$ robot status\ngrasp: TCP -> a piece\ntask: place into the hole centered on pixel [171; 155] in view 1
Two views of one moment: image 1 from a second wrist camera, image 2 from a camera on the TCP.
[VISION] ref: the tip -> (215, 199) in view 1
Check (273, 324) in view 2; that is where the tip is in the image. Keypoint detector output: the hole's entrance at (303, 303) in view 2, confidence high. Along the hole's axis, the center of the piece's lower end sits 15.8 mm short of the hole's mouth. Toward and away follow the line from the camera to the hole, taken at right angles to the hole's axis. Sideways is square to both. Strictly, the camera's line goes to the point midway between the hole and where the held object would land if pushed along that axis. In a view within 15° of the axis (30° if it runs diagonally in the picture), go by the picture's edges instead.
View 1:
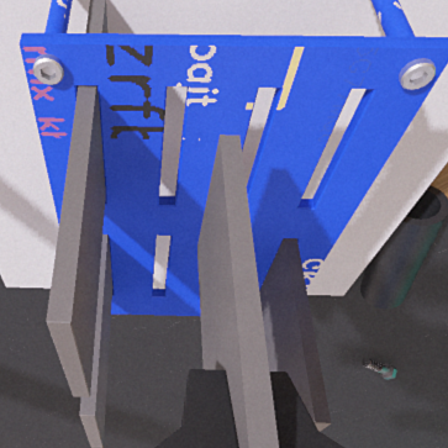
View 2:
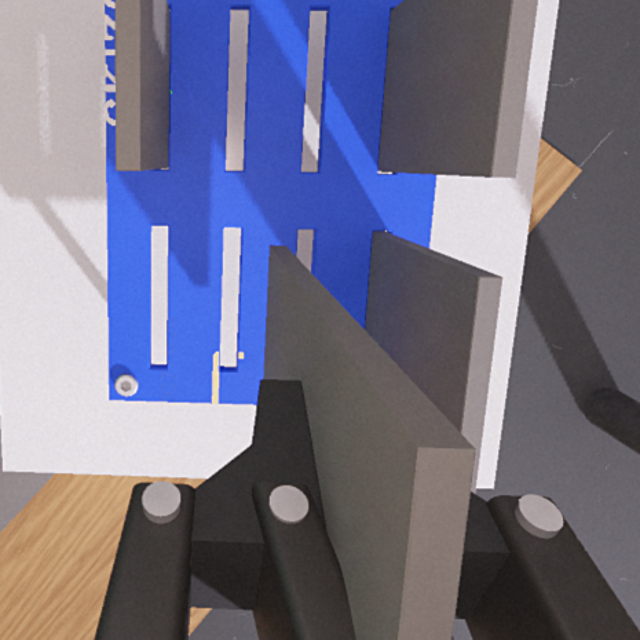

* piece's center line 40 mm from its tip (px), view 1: (227, 358)
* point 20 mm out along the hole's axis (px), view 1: (172, 216)
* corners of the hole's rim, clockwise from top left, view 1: (167, 87), (188, 88), (175, 205), (158, 205)
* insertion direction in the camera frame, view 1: [0.04, -0.85, 0.53]
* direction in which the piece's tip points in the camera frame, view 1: [0.04, -0.85, 0.53]
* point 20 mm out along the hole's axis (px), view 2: (317, 324)
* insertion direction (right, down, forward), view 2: [0.03, -0.18, 0.98]
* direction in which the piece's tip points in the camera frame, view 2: [0.03, -0.18, 0.98]
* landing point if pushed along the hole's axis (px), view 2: (266, 308)
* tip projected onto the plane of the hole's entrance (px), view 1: (211, 151)
